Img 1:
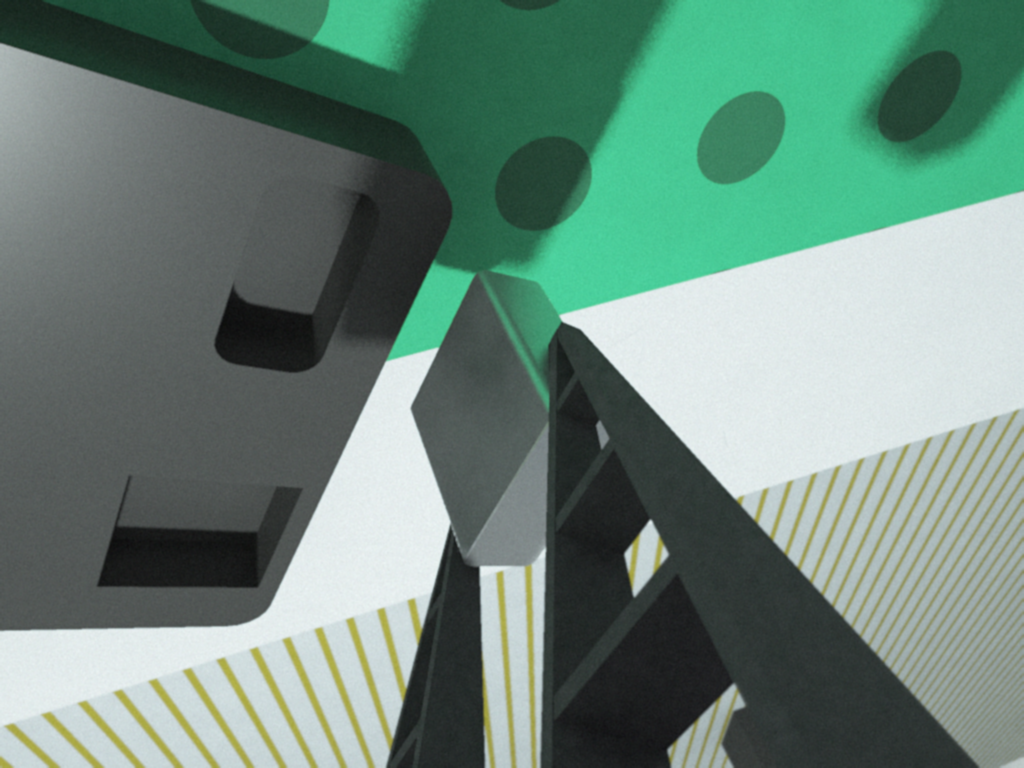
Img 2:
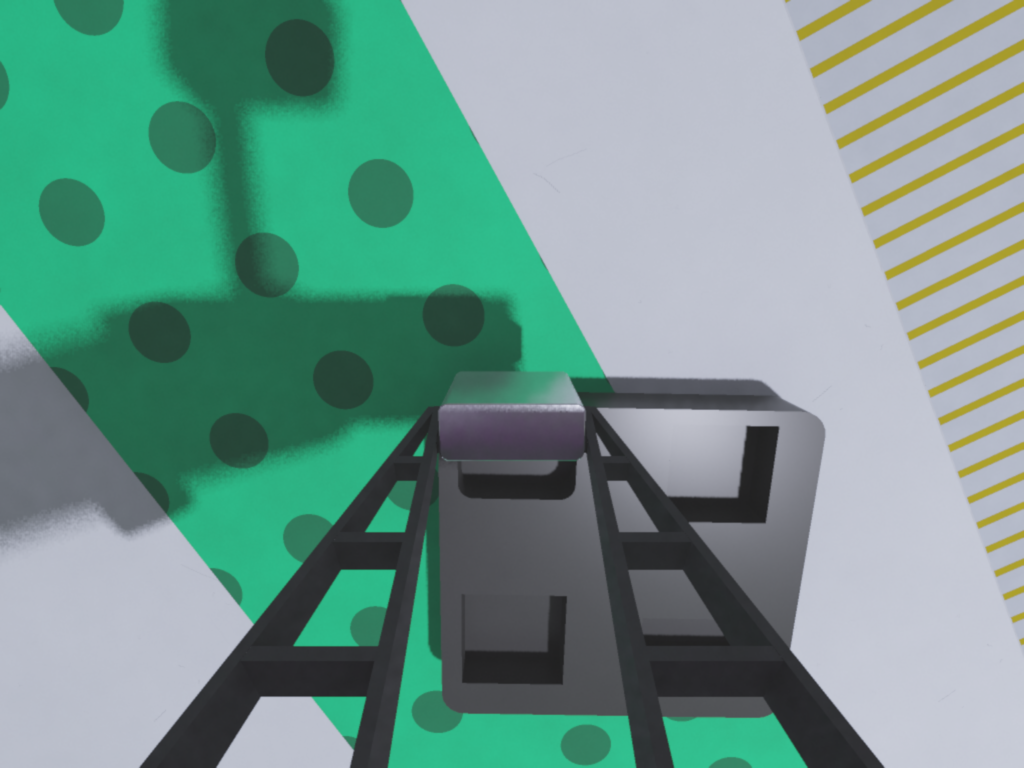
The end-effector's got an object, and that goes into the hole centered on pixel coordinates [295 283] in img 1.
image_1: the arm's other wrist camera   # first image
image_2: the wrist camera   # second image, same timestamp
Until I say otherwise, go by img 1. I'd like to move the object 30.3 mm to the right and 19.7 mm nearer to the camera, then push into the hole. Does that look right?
Not yet. That move goes the wrong way. Shift the object 30.3 mm to the left and 19.7 mm nearer to the camera. Then slide it straight in.
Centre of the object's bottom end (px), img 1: [473, 350]
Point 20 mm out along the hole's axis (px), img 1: [310, 342]
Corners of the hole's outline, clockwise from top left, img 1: [270, 167], [389, 200], [315, 376], [207, 360]
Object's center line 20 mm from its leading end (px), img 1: [502, 412]
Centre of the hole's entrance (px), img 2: [517, 471]
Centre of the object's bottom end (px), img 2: [511, 393]
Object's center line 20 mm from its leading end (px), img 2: [511, 409]
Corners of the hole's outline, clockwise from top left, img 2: [457, 442], [577, 444], [575, 500], [457, 498]
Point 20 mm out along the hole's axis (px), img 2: [517, 493]
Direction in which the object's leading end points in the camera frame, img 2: [0.00, -0.23, 0.97]
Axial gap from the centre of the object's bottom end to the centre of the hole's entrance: 16.5 mm
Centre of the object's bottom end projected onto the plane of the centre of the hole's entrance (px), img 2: [511, 383]
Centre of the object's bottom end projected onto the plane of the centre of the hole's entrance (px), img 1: [452, 305]
